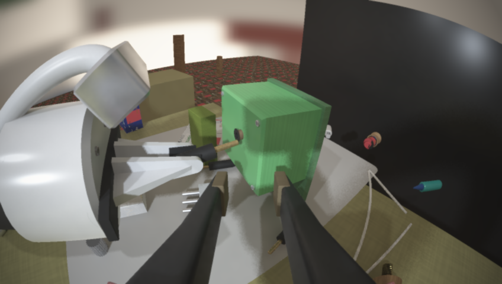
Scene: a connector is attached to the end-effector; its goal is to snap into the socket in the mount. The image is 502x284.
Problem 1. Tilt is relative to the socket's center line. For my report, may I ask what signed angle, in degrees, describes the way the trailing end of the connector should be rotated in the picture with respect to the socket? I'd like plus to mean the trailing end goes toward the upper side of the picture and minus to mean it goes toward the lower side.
+6°
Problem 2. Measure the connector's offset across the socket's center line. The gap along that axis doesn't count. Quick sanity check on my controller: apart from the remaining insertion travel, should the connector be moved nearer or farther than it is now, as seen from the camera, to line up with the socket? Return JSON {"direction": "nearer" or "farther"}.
{"direction": "farther"}
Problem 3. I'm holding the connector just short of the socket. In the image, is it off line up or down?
down
